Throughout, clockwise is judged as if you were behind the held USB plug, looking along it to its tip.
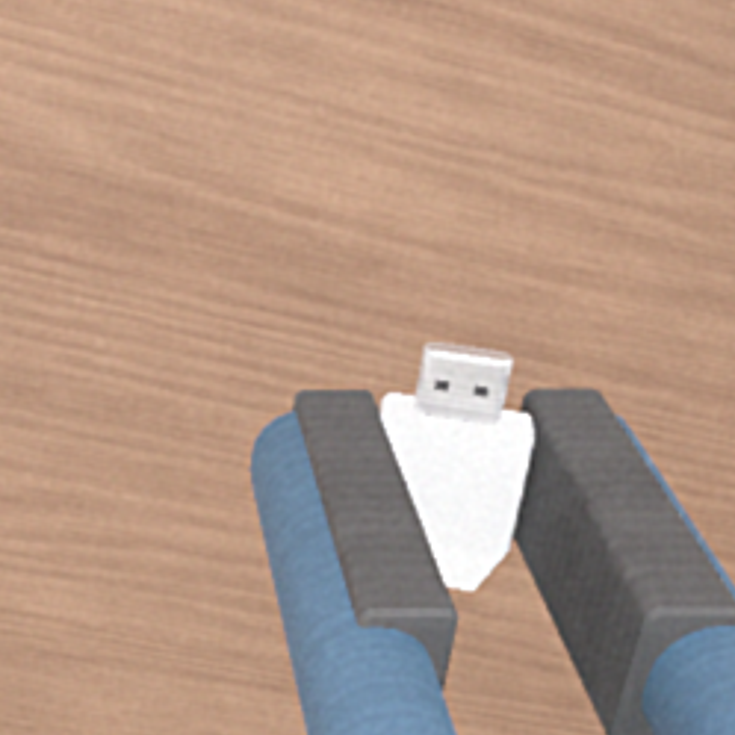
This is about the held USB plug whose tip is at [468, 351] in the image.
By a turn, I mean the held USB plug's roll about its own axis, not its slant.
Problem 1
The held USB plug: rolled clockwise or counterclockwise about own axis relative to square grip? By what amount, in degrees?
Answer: Counterclockwise, 18.3°
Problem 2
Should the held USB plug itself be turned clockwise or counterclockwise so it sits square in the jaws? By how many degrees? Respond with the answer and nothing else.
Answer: Clockwise, 18.3°
